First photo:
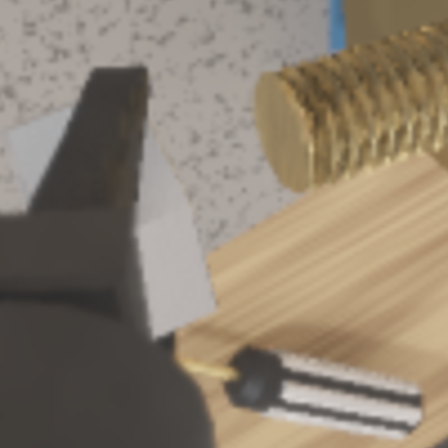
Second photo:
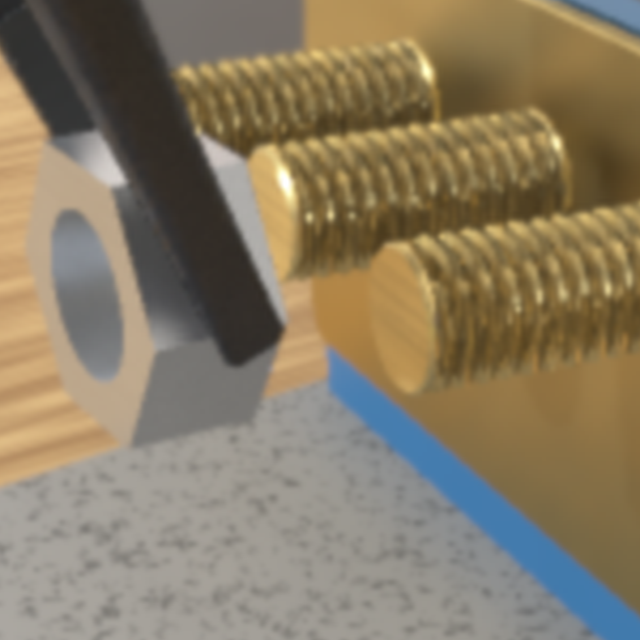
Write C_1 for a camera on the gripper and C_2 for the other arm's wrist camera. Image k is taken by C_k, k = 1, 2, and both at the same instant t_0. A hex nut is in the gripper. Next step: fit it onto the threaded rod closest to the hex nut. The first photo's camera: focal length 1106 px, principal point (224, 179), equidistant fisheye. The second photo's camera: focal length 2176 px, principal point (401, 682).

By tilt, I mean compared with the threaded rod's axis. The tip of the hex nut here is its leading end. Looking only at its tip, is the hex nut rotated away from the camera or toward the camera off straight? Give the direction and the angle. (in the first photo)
Toward the camera, 4°
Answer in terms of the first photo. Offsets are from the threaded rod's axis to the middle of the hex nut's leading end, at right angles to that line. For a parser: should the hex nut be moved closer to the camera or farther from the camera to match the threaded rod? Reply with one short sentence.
It should be moved farther from the camera.
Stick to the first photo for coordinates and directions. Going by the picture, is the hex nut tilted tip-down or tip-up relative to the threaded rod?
tip-up
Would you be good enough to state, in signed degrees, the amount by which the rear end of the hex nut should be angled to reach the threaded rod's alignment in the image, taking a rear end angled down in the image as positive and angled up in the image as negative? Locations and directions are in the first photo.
-5°
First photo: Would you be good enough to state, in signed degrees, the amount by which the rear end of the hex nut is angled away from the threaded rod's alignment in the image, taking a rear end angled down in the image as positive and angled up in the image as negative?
+5°
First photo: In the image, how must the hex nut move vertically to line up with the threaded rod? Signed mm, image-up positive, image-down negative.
+3.0 mm
